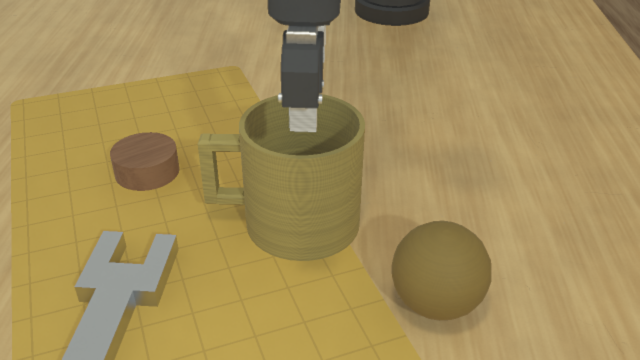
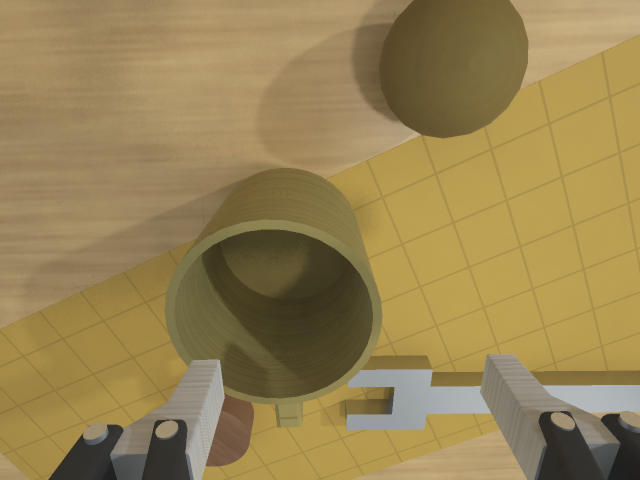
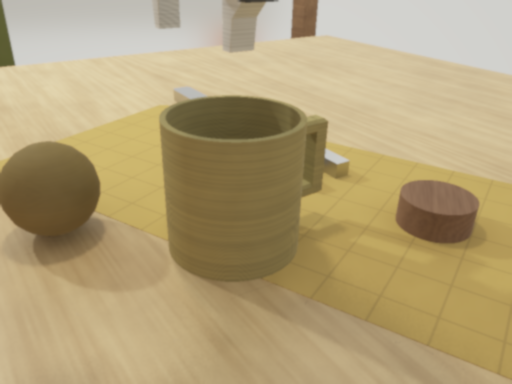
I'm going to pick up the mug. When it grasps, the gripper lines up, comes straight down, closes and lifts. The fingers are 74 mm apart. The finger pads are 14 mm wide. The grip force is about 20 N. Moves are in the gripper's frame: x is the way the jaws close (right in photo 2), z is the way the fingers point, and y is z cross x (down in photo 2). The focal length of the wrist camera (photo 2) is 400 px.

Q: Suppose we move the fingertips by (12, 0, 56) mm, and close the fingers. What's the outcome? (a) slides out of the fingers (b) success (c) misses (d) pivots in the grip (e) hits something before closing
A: b

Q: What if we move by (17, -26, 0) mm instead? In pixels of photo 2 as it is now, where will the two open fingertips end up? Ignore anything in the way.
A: (276, 299) and (560, 294)

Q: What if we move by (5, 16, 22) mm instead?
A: (254, 370) and (465, 366)
